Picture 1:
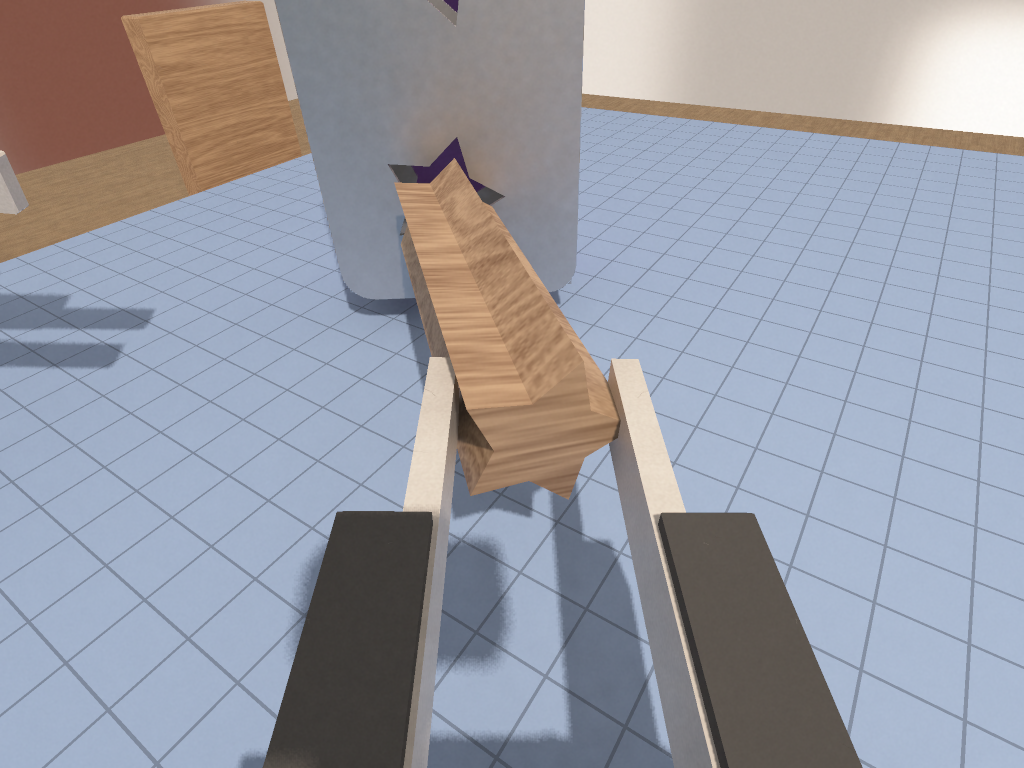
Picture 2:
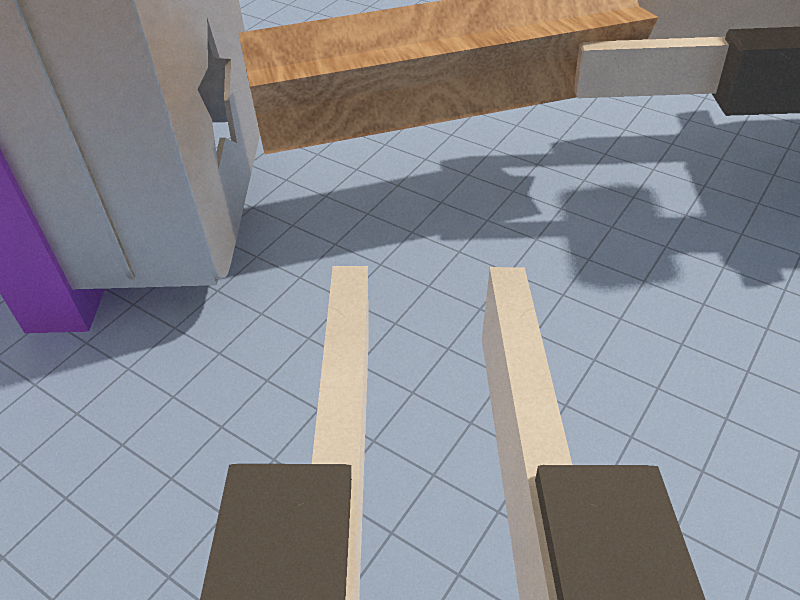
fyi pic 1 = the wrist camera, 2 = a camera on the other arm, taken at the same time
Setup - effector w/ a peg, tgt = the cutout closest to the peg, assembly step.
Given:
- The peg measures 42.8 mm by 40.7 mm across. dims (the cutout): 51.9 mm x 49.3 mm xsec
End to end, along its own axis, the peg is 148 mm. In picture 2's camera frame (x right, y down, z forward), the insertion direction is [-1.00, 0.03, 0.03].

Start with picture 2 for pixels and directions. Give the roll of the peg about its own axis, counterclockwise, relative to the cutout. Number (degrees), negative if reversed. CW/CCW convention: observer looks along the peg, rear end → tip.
-3

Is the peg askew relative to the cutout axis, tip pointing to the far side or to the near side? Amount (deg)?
Near side, 12°

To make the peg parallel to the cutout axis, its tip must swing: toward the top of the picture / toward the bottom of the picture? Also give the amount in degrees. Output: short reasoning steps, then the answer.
Tip at (252, 97)
50 mm back along its center line: (385, 74)
If it were straight, that would be at (389, 92)
The difference has a component of 18.4 px toward the top of the picture
At about 2.84 px/mm, that's 18.4 / 2.84 = 6.5 mm
Its rear end leans asin(6.5 / 50) = 7° that way, so its tip points toward the bottom of the picture
=> Up, 7°
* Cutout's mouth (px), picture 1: (443, 199)
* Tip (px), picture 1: (440, 210)
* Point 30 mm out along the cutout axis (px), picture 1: (437, 226)
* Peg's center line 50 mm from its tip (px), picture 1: (463, 260)
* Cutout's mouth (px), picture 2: (219, 96)
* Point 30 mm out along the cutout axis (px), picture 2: (301, 93)
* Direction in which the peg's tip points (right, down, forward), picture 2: [-0.97, 0.21, -0.14]
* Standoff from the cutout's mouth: 11.9 mm
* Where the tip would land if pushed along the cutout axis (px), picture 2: (219, 98)
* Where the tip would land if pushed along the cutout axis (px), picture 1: (443, 200)
